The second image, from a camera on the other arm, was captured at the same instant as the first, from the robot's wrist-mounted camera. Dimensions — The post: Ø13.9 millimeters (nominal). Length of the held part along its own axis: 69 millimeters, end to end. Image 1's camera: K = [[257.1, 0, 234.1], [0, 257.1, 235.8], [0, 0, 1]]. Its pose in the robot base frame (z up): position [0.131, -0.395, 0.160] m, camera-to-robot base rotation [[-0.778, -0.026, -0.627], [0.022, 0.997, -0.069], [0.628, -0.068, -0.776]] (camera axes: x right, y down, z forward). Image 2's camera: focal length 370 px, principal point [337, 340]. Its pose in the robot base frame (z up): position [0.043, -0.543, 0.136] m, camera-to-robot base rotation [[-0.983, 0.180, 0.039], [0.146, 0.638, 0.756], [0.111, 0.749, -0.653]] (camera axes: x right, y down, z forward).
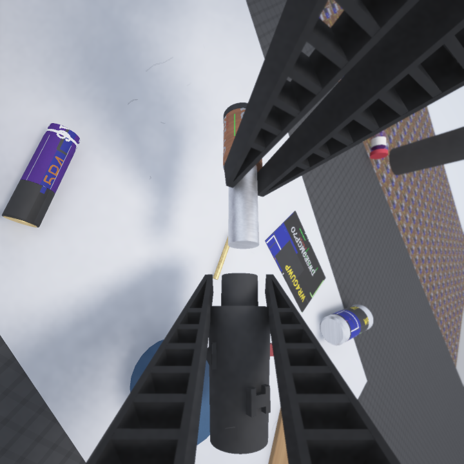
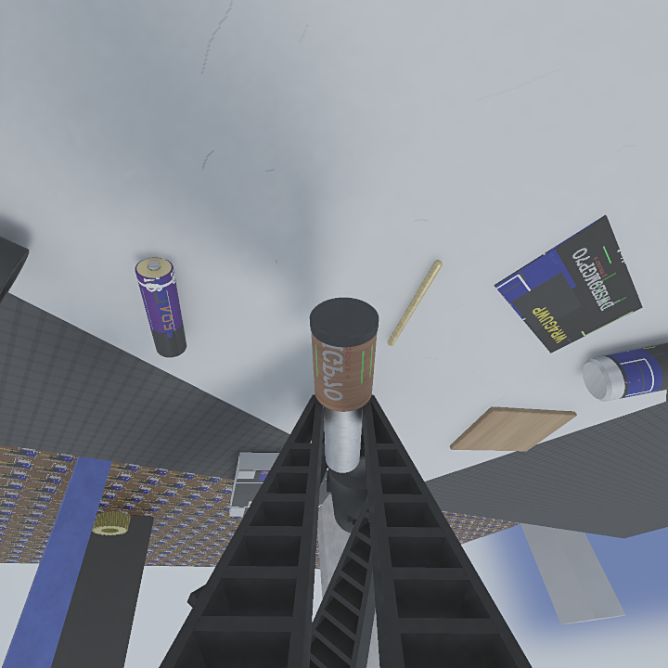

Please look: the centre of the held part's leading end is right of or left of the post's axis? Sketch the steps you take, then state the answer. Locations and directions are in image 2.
Leading end at [359, 442], post at [342, 457]
Gap along the axis ≈ 10.9 mm
Pushed straight on, it lands at [360, 427]
Its miss has a component of 16.7 px right
Scale that way ≈ 2.38 px/mm
Offset = 16.7 / 2.38 = 7.0 mm
Answer: Right
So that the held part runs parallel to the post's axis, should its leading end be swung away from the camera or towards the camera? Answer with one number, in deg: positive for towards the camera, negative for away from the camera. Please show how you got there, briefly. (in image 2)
Leading end at [359, 442]
50 mm back along its center line: [356, 495]
If it were straight, that would be at [356, 497]
The difference has a component of 1.8 px away from the camera
At about 1.77 px/mm, that's 1.8 / 1.77 = 1.0 mm
Its tail end leans asin(1.0 / 50) = 1° that way, so its leading end points towards the camera
Answer: -1
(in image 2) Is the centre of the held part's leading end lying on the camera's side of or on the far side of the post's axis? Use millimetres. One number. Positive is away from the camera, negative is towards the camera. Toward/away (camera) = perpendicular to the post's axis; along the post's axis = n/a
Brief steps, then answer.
Image 2: leading end at [359, 442], post at [342, 457]
Image 1: leading end at [239, 275], post at [243, 245]
Let g be the gap along the axis, d the offset away from image 2's camera, and s the offset to the right in image 2
s ≈ 7.0 mm
In image 2 it looks -6.7 mm out along the axis: 0.55 g - 0.84 d + 0.03 s = -6.7
In image 1 it looks 15.0 mm out along the axis: 0.96 g + 0.23 d + 0.14 s = 15.0
Solving: g = 10.9 mm, d = 15.4 mm
Answer: 15.4
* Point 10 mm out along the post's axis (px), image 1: [243, 267]
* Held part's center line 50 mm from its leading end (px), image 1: [239, 388]
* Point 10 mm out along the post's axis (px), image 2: [342, 470]
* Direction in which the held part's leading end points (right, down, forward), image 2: [0.00, -0.76, -0.65]
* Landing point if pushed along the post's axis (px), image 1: [239, 253]
